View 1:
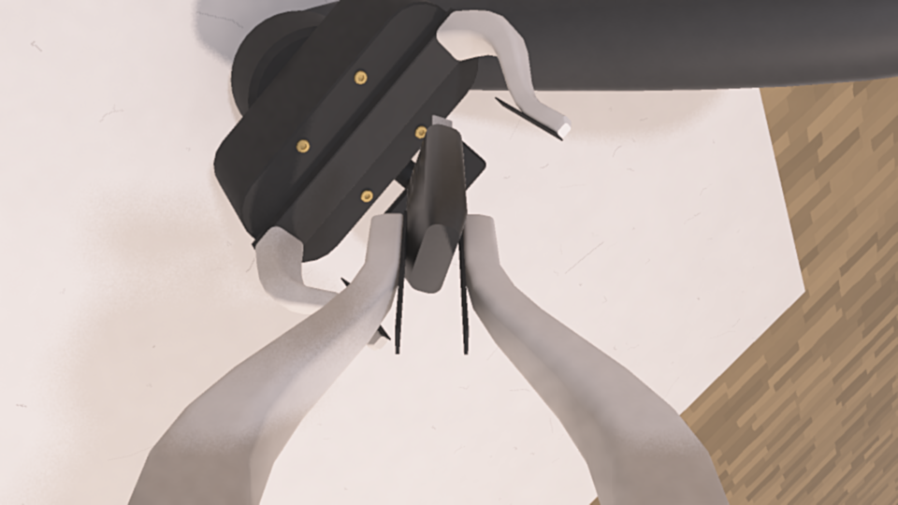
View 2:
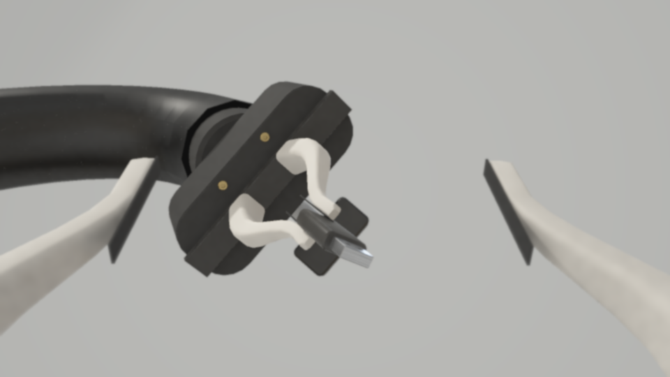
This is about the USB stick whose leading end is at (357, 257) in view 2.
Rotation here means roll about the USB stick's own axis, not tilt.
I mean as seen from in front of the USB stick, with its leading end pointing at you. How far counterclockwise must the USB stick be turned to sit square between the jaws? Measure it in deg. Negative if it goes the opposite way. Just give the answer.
-16.8
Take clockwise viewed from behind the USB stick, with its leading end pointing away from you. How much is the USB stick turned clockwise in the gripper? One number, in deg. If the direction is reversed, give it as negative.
16.8
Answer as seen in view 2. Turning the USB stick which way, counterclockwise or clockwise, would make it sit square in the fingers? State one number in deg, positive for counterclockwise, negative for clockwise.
-16.8
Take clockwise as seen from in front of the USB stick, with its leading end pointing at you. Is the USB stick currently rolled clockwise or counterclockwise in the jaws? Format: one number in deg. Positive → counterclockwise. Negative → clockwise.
16.8
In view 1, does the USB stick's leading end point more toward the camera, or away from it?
Away
